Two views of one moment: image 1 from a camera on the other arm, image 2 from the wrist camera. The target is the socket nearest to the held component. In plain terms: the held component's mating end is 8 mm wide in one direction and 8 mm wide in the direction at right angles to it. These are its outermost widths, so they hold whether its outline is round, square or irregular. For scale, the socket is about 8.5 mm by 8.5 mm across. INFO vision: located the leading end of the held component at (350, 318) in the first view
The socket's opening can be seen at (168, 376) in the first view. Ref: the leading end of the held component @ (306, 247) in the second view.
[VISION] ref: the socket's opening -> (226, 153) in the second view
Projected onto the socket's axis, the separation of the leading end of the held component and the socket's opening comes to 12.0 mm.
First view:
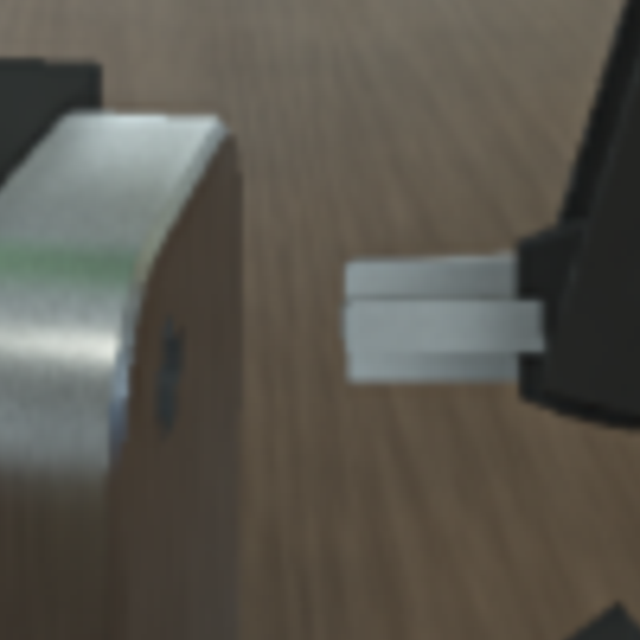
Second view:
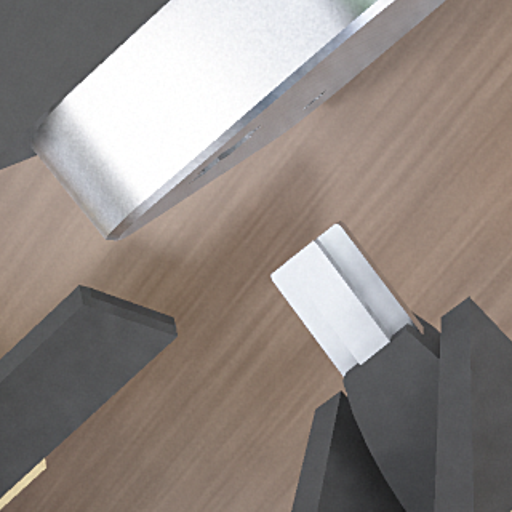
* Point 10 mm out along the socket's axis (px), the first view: (315, 387)
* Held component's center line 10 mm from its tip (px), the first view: (499, 317)
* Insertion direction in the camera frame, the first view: [-0.99, -0.07, 0.10]
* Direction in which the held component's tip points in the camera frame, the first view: [-0.99, 0.01, 0.14]
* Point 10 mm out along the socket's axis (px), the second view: (288, 231)
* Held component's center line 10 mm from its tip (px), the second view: (370, 333)
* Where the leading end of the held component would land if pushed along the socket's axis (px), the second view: (226, 149)
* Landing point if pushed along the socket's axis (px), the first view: (175, 305)

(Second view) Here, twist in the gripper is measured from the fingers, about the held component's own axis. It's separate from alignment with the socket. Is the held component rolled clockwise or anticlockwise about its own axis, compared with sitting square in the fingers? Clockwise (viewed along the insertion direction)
Clockwise

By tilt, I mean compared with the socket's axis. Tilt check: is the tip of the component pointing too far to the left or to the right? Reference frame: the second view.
right

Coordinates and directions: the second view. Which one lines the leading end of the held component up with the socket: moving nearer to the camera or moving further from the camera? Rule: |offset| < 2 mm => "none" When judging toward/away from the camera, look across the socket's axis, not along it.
Further

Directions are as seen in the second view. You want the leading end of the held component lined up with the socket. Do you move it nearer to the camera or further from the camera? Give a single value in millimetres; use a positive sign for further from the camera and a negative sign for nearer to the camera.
5

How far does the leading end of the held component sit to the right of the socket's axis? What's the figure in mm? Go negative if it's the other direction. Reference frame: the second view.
0

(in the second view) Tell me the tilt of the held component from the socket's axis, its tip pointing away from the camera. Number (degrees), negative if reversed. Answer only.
5

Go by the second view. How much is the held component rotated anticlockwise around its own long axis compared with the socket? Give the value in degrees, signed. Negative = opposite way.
-15

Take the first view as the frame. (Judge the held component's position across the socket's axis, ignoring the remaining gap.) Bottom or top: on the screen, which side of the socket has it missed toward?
top

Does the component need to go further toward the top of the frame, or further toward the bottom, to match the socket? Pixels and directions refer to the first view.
Further toward the bottom
